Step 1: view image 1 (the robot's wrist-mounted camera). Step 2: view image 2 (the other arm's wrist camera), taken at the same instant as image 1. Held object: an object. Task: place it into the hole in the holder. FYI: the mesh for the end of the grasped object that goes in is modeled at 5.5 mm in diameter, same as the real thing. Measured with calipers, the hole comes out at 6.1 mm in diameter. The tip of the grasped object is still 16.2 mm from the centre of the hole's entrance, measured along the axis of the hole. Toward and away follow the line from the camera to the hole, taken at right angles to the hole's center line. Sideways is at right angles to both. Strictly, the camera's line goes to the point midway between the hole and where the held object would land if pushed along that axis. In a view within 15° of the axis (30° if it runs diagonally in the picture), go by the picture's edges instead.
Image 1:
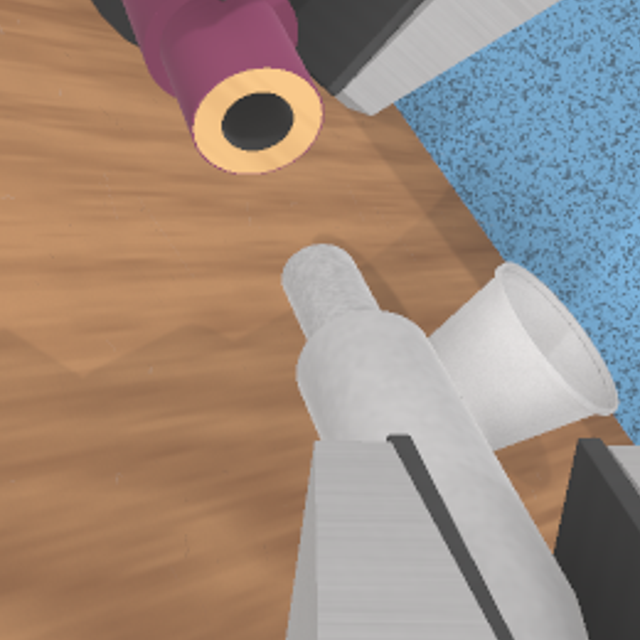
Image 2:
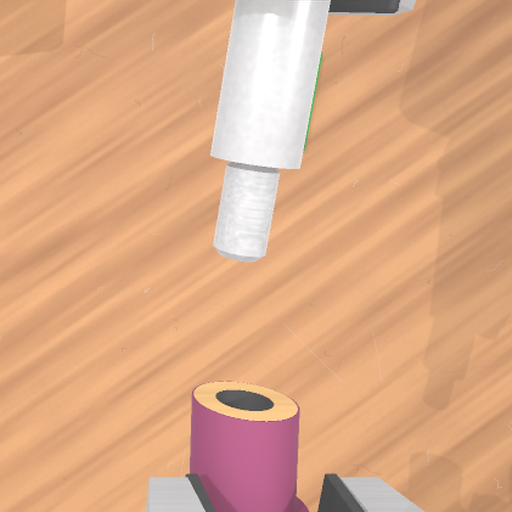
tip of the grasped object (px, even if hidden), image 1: (315, 269)
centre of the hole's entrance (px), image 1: (257, 121)
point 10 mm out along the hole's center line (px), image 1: (293, 199)
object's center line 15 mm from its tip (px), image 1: (385, 409)
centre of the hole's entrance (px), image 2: (244, 400)
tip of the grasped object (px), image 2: (237, 256)
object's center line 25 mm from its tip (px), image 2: (276, 33)
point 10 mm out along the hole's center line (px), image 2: (247, 313)
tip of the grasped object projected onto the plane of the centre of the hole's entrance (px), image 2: (233, 396)
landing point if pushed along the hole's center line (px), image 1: (254, 134)
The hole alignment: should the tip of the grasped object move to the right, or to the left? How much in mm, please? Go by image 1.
right, 0.7 mm
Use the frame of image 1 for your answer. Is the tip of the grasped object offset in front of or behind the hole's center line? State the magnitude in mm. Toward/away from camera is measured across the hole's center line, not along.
behind, 1.2 mm
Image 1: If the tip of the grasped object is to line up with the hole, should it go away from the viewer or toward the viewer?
toward
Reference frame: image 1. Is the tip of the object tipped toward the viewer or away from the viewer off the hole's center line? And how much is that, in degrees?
away, 7°
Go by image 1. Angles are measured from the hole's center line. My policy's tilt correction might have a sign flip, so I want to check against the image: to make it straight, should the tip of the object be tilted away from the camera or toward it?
The tip should be tilted toward the camera.
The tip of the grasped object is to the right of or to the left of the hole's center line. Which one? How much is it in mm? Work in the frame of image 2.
left, 1.2 mm
